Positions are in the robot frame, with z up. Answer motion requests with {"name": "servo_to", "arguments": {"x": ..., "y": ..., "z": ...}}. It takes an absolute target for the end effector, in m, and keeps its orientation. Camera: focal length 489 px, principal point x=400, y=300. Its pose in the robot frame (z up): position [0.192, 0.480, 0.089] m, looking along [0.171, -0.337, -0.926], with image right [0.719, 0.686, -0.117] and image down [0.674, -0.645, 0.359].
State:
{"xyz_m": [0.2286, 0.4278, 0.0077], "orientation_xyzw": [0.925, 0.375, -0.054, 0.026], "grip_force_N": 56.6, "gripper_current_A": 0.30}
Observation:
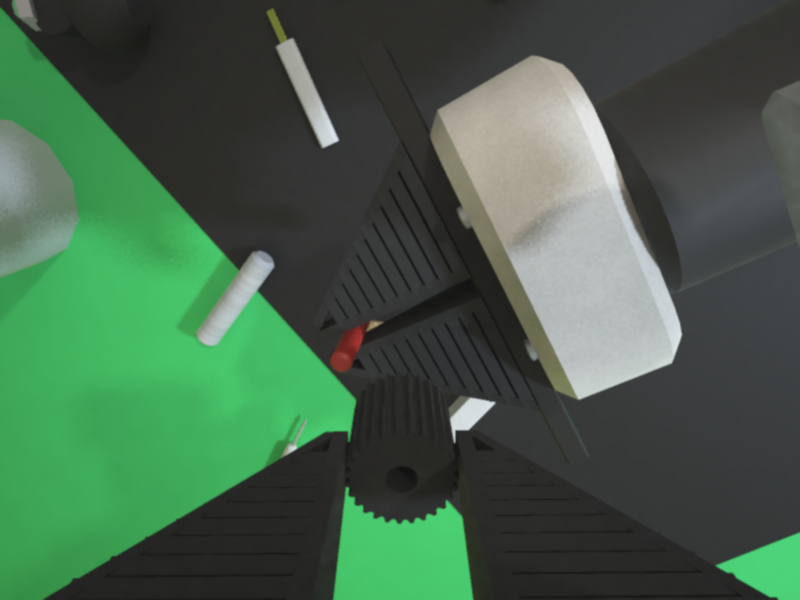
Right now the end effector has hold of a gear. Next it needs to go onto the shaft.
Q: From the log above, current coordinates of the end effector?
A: [0.2286, 0.4278, 0.0077]
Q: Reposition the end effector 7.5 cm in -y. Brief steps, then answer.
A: Now at [0.2286, 0.4278, 0.0077]
Move by [0.0000, -0.0750, 0.0000]
x: 0.2286 + 0.0000 = 0.2286
y: 0.4278 - 0.0750 = 0.3528
z: 0.0077 + 0.0000 = 0.0077
Final answer: {"name": "servo_to", "arguments": {"x": 0.2286, "y": 0.3528, "z": 0.0077}}
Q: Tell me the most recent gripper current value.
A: 0.30 A
